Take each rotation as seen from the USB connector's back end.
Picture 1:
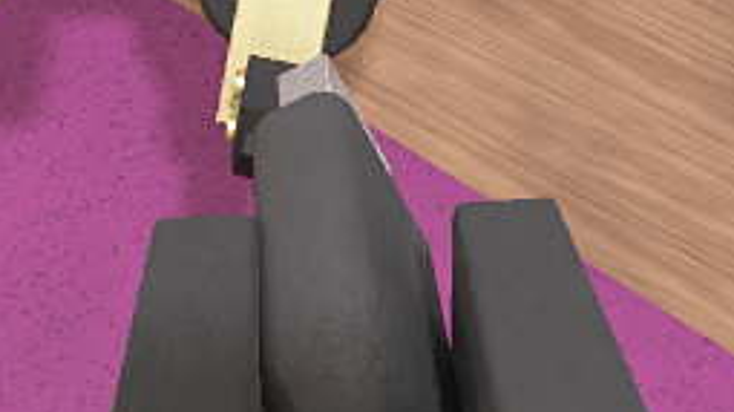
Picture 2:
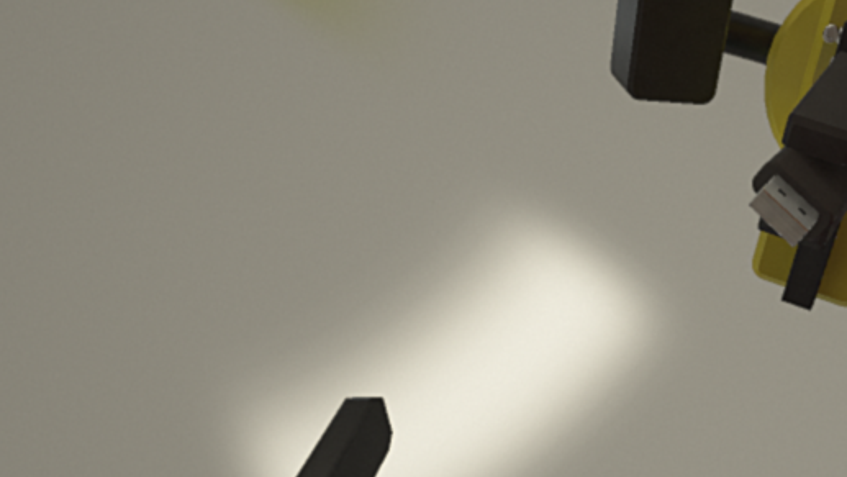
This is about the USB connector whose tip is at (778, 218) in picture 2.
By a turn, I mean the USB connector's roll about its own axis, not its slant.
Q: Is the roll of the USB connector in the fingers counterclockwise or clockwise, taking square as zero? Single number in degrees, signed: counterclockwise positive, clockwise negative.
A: 24.8
